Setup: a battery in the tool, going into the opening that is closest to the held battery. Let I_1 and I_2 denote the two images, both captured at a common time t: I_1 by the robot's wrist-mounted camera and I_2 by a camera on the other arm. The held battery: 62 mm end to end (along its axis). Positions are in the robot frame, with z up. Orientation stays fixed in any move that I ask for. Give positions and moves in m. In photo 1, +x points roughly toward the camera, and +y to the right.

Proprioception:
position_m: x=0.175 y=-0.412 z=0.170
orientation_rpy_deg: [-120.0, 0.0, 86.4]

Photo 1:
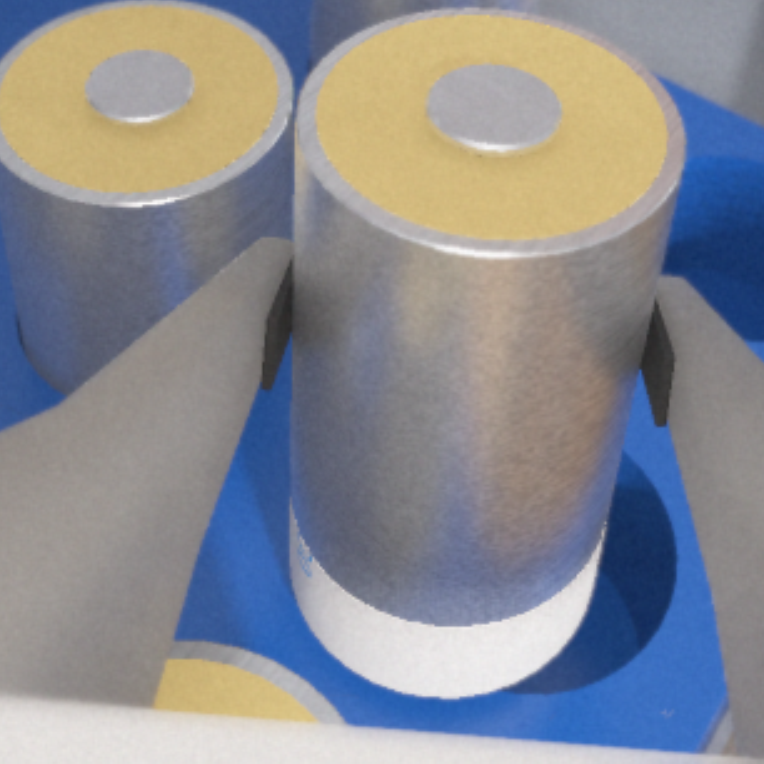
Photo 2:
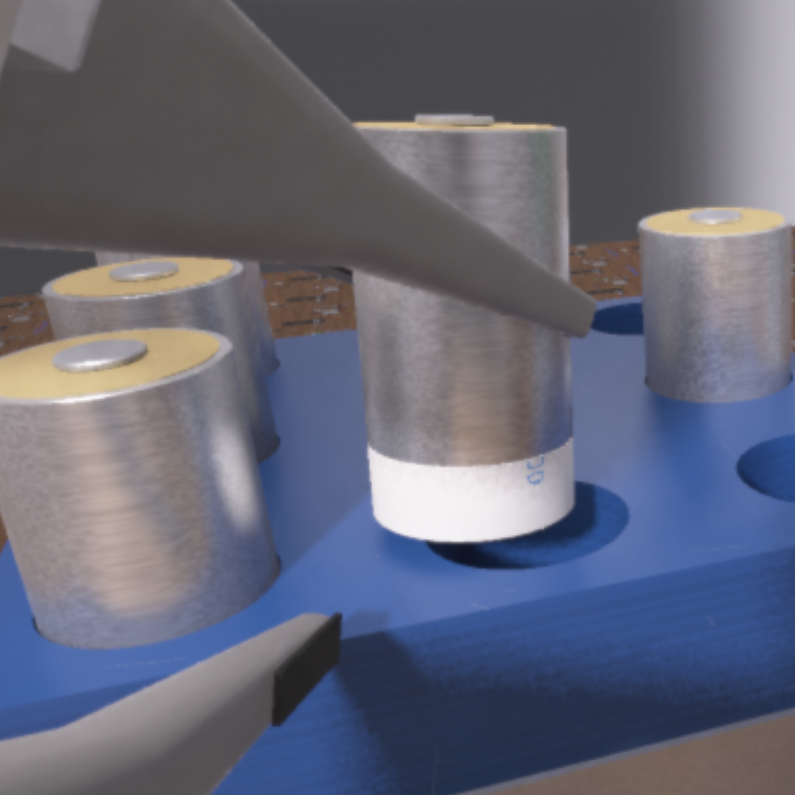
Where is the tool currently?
x=0.175 y=-0.412 z=0.170

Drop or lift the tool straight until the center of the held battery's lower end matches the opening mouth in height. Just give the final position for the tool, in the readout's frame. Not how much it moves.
x=0.175 y=-0.412 z=0.169
